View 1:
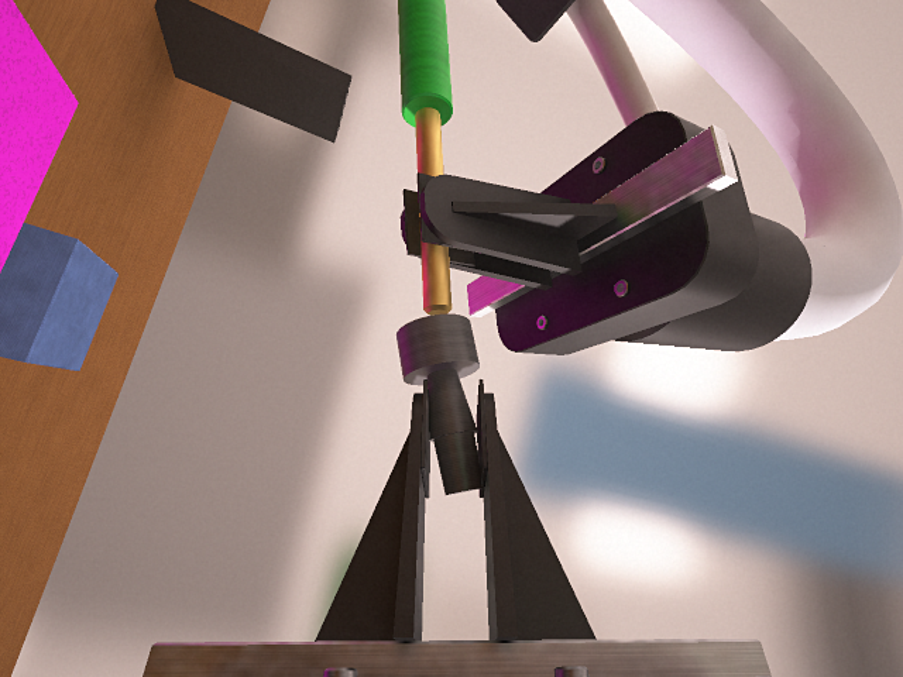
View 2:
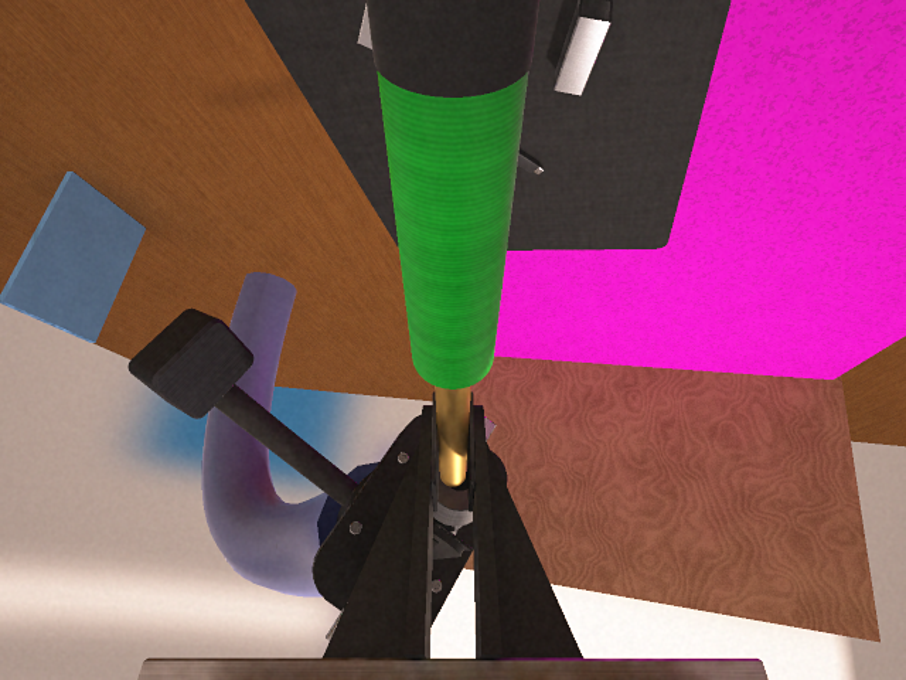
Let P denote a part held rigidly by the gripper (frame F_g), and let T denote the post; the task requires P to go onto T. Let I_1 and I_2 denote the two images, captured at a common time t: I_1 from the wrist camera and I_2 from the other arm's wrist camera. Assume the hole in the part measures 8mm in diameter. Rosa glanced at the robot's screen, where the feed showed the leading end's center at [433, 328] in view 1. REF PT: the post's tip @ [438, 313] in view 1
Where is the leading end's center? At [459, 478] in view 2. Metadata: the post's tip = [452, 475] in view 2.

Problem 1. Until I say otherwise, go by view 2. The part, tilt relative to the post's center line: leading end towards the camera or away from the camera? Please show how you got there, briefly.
Leading end at [459, 478]
30 mm back along its center line: [448, 516]
If it were straight, that would be at [458, 509]
The difference has a component of 7.6 px towards the camera
At about 2.99 px/mm, that's 7.6 / 2.99 = 2.5 mm
Its back end leans asin(2.5 / 30) = 5° that way, so its leading end points away from the camera
Answer: away
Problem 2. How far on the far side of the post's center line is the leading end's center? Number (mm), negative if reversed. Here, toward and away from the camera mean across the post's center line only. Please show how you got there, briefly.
View 2: leading end at [459, 478], post at [452, 475]
View 1: leading end at [433, 328], post at [438, 313]
Let g be the gap along the axis, d the offset away from view 2's camera, and s the offset to the right in view 2
s ≈ 1.9 mm
In view 2 it looks 0.8 mm out along the axis: 0.35 g - 0.94 d + 0.02 s = 0.8
In view 1 it looks 3.9 mm out along the axis: 0.95 g - 0.16 d + 0.28 s = 3.9
Solving: g = 3.6 mm, d = 0.5 mm
Answer: 0.5
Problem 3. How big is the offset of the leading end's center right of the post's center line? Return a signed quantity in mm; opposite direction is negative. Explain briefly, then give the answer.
Leading end at [459, 478], post at [452, 475]
Gap along the axis ≈ 3.7 mm
Pushed straight on, it lands at [459, 473]
Its miss has a component of 6.6 px right
Scale that way ≈ 3.5 px/mm
Offset = 6.6 / 3.5 = 1.9 mm
Answer: 1.9
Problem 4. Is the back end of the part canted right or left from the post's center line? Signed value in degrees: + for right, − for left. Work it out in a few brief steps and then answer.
Leading end at [459, 478]
30 mm back along its center line: [448, 516]
If it were straight, that would be at [458, 509]
The difference has a component of 10.1 px left
At about 2.94 px/mm, that's 10.1 / 2.94 = 3.4 mm
Its back end leans asin(3.4 / 30) = 7° that way, so its leading end points right
Answer: -7
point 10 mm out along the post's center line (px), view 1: [440, 350]
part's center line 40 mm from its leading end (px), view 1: [463, 489]
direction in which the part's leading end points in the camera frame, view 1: [-0.19, -0.93, 0.32]
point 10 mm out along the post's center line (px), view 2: [452, 487]
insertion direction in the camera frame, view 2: [0.00, -0.58, -0.81]
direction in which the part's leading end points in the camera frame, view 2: [0.12, -0.65, -0.75]
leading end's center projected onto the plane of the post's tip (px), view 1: [432, 315]
